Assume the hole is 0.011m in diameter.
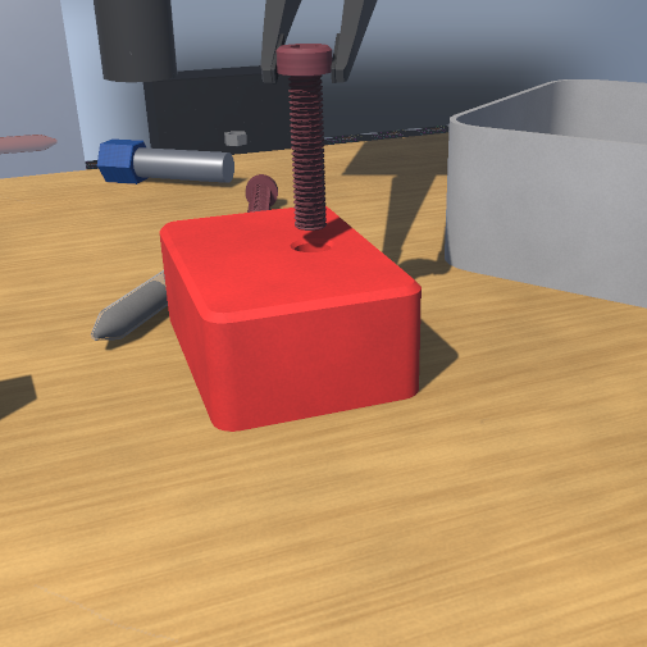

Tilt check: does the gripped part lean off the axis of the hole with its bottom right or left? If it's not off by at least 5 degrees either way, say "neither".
neither

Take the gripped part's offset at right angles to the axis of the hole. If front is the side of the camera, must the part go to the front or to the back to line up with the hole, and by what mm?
To the front, 4.4 mm.
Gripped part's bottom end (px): (310, 225)
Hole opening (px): (312, 245)
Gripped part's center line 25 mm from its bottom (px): (307, 142)
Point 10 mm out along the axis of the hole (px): (311, 212)
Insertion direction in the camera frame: [0.02, 0.90, 0.44]
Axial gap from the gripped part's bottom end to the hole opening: 4.6 mm
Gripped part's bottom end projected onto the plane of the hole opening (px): (311, 240)
